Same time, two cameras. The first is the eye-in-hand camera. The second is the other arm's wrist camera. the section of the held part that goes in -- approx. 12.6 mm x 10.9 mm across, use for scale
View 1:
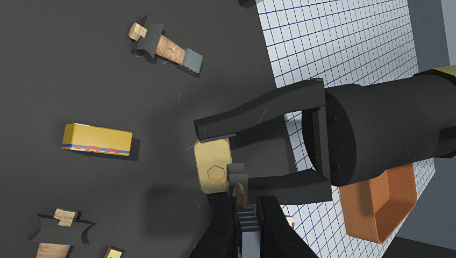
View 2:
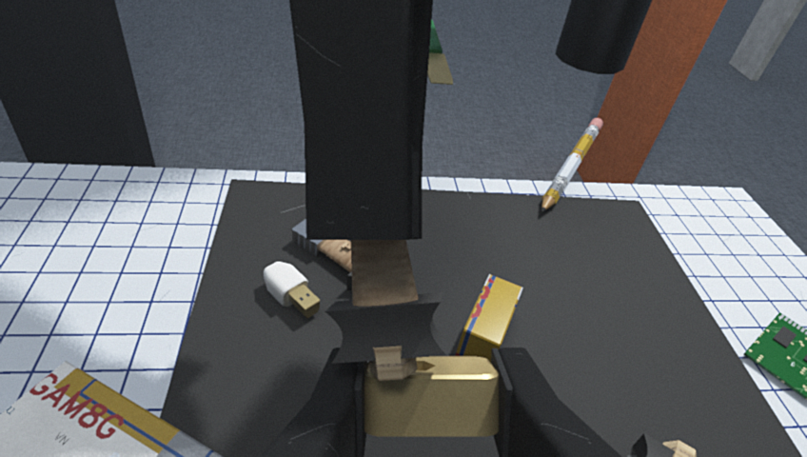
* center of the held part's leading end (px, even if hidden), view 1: (234, 180)
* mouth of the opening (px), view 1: (216, 174)
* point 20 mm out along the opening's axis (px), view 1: (214, 187)
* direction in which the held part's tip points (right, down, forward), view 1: [-0.11, -0.33, 0.94]
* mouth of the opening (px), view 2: (413, 365)
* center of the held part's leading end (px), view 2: (393, 372)
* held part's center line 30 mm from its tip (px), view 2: (380, 260)
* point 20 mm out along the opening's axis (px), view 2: (413, 295)
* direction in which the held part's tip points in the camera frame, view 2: [0.12, 0.99, 0.09]
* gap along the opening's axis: 1.1 mm
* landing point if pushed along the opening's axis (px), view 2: (393, 376)
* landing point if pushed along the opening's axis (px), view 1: (234, 179)
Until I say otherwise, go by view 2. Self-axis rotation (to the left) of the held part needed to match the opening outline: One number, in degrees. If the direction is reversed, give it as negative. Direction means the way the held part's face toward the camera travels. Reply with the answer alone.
-8.0
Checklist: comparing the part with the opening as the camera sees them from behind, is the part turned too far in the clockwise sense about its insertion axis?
Yes
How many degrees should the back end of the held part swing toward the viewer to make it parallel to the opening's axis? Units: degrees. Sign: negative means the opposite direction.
-5.9
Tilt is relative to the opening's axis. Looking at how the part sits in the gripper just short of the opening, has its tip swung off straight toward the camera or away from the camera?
Its tip has swung 5.9° away from the camera.
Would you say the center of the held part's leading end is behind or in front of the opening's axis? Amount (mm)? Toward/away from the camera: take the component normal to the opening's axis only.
in front, 11.1 mm
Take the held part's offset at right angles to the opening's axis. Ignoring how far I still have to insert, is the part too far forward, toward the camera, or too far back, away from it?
It's too far forward.
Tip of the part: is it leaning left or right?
Right.
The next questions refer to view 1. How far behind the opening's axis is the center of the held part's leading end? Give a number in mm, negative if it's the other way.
3.1
